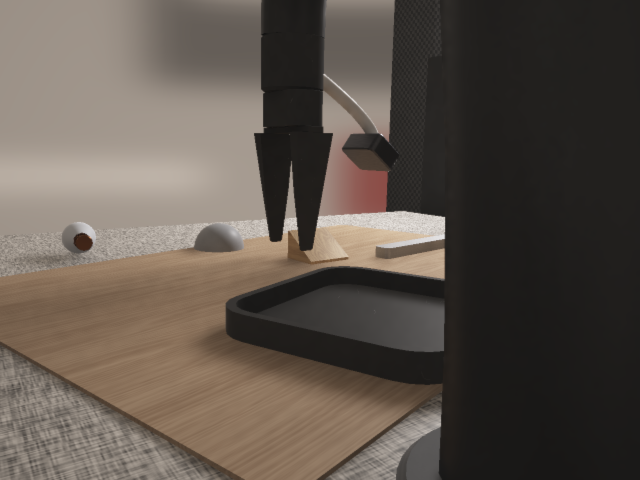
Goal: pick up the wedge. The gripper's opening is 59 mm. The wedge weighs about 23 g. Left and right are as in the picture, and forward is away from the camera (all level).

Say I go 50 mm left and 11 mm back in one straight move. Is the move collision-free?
Yes
